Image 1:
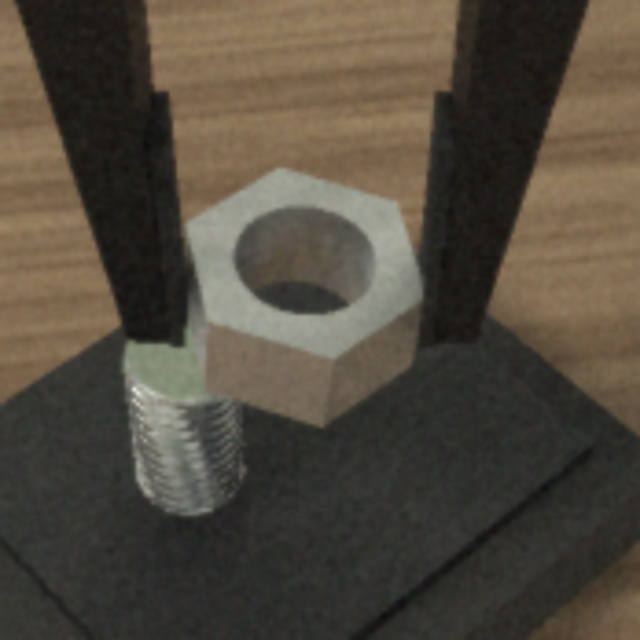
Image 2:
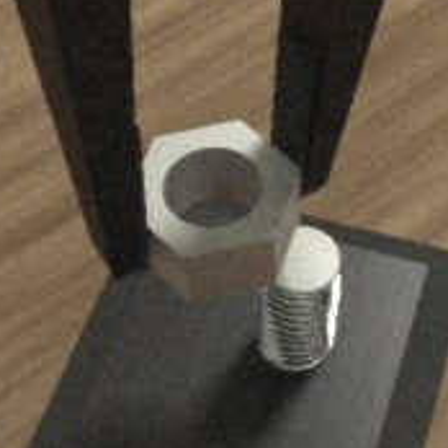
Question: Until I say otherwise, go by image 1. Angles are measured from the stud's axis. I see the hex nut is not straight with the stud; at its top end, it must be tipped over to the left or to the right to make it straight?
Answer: It must be tipped to the left.
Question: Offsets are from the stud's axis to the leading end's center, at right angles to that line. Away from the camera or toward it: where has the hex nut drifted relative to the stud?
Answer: Toward it
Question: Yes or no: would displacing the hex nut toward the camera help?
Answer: No
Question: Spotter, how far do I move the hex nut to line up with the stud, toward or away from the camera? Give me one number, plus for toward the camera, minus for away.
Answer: -3.9 mm
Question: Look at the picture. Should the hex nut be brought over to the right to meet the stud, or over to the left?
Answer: left
